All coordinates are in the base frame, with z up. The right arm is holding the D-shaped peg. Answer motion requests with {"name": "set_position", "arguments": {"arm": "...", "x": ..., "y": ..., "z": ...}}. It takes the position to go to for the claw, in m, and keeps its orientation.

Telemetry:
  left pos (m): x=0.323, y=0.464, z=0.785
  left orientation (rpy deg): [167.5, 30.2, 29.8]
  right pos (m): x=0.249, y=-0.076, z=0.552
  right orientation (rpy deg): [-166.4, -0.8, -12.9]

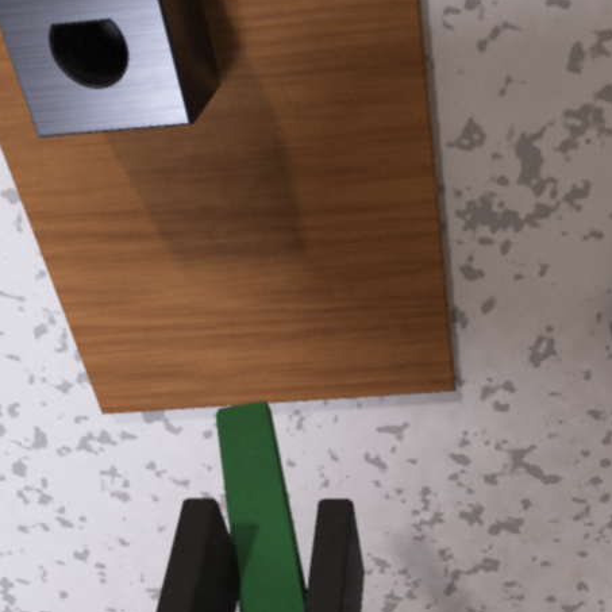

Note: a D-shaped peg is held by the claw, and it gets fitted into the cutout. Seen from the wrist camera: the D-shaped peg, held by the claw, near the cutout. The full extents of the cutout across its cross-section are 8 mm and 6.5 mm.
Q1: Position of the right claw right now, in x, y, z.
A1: x=0.249, y=-0.076, z=0.552

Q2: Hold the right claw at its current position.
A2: {"name": "set_position", "arguments": {"arm": "right", "x": 0.249, "y": -0.076, "z": 0.552}}
